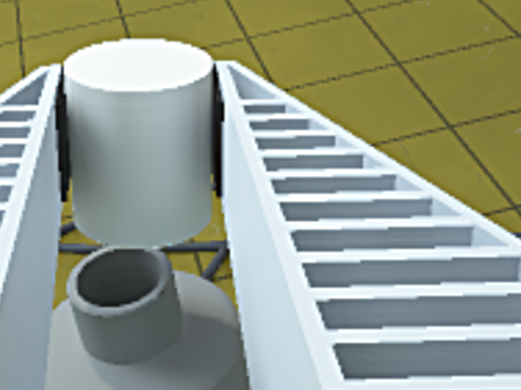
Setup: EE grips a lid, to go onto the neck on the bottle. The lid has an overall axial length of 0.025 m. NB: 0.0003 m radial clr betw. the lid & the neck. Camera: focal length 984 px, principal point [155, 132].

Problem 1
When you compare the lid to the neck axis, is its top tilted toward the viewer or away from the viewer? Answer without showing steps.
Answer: away

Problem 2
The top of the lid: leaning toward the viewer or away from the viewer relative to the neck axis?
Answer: away

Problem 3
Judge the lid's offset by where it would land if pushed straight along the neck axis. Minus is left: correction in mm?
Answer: -6 mm

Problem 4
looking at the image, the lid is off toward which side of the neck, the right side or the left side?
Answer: the right side

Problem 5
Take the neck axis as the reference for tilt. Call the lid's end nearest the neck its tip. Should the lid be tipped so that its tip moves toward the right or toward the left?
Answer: Its tip should move toward the right.

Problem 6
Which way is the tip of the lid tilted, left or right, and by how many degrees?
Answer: Left, 10 degrees

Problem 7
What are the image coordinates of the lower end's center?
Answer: [142, 214]

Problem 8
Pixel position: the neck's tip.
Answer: [119, 276]

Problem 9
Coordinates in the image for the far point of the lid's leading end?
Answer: [132, 183]

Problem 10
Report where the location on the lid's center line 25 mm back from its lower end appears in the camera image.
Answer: [138, 65]

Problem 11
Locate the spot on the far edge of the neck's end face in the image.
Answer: [112, 243]

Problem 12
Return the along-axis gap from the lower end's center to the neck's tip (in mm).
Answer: 12 mm

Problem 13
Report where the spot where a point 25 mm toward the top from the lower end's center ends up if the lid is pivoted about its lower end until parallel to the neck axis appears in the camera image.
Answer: [111, 78]

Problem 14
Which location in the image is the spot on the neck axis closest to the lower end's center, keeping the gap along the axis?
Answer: [104, 219]
